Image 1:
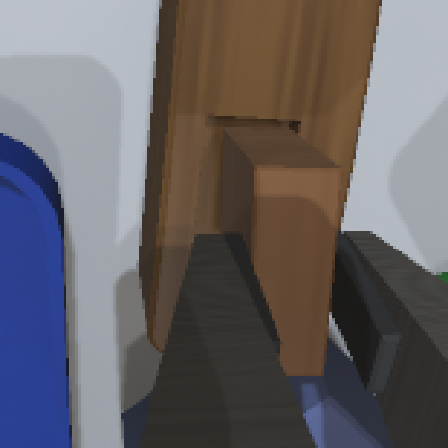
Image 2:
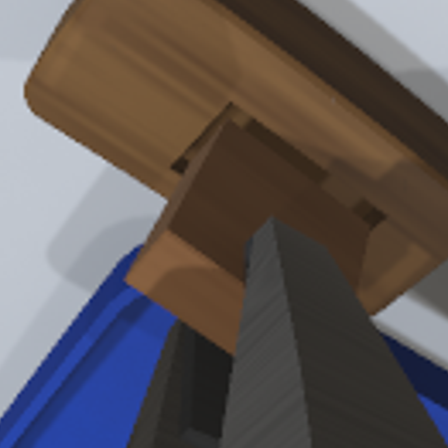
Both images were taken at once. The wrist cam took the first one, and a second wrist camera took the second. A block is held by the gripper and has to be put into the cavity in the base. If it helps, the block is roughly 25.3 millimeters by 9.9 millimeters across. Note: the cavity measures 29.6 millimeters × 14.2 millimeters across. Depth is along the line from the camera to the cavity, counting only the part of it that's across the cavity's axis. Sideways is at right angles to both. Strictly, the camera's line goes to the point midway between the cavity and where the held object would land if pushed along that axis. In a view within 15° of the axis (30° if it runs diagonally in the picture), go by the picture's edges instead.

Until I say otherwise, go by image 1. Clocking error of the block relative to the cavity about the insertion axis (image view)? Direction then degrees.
CCW 3.6 deg
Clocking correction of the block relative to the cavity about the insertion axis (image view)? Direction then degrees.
CW 3.6 deg
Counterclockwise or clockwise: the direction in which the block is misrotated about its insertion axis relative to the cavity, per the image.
counterclockwise
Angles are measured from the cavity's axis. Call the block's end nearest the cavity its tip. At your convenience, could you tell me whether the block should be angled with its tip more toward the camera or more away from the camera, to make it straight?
Toward
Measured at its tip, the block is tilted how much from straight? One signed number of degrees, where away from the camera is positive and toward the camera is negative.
+10.5°
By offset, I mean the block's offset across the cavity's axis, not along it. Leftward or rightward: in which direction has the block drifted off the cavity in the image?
Rightward
